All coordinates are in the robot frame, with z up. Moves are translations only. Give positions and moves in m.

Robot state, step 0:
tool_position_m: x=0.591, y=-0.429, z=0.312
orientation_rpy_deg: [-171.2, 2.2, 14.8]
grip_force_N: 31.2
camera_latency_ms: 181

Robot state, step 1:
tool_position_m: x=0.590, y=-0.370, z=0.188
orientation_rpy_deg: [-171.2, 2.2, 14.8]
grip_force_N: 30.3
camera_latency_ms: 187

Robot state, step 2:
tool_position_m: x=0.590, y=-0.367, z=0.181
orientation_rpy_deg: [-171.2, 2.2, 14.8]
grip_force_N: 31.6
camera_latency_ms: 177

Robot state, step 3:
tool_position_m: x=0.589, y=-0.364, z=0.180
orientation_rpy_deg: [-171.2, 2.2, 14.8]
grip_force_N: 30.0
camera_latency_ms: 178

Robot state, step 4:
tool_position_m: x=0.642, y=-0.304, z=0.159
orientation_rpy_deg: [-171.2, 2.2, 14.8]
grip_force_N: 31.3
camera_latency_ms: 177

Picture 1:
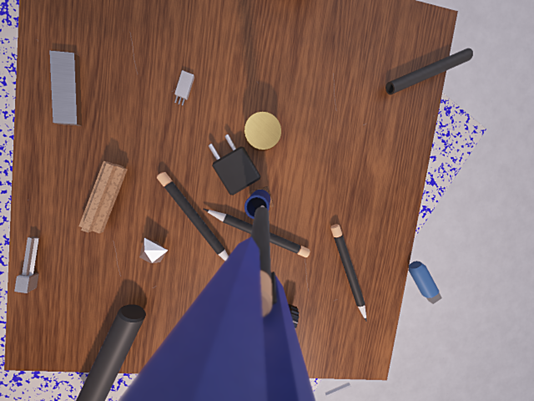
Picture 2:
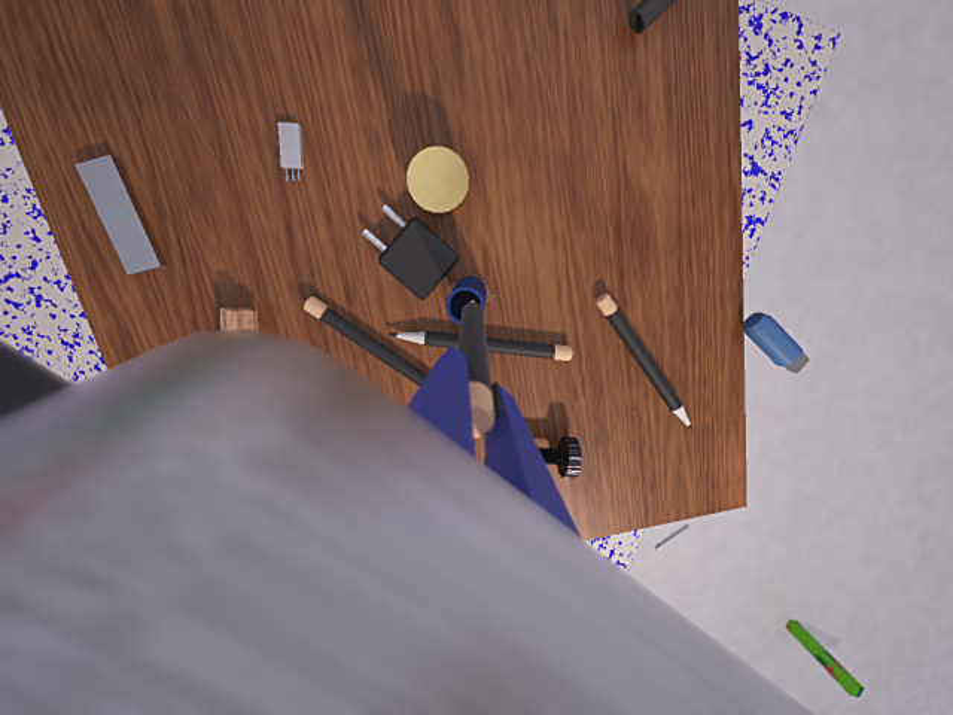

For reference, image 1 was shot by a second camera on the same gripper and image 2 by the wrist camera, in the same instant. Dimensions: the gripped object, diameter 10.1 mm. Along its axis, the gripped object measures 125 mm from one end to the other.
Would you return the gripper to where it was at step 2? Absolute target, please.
x=0.590, y=-0.367, z=0.181
